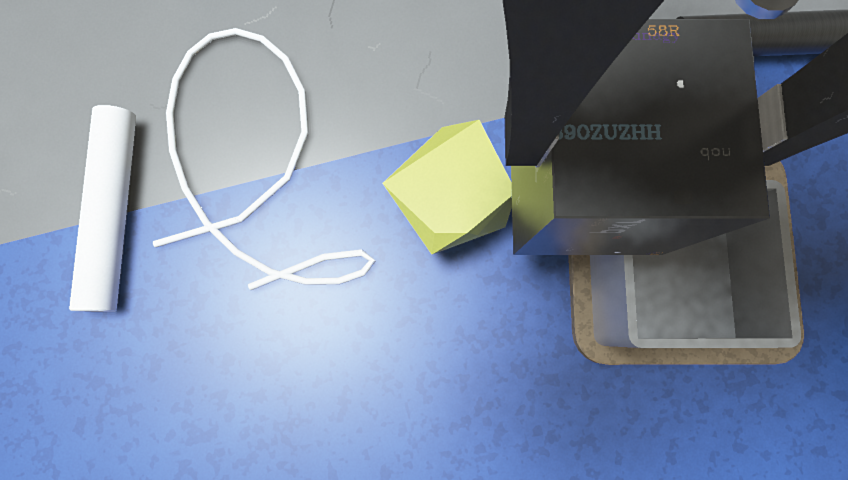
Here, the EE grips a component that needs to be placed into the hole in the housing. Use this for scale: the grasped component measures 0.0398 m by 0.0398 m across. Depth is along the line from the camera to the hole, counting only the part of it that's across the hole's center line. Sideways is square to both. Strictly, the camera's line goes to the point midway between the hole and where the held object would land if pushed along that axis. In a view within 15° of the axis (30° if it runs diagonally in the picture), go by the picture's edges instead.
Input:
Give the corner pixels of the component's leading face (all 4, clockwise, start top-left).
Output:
[509, 114], [651, 114], [661, 255], [513, 255]

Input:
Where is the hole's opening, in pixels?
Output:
[708, 261]

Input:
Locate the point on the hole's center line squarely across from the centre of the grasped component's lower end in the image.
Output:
[713, 260]

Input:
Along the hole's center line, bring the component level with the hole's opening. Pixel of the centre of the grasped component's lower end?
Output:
[581, 185]

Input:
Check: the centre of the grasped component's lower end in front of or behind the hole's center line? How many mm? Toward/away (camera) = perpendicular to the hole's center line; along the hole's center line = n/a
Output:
20.4 mm in front

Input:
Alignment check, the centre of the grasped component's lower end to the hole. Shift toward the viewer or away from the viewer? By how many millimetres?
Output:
20.4 mm away

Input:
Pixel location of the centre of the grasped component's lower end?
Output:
[583, 183]

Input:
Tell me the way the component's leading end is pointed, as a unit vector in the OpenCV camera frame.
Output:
[0.00, 0.17, 0.99]

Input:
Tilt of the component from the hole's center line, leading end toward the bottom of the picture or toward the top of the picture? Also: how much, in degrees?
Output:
0°
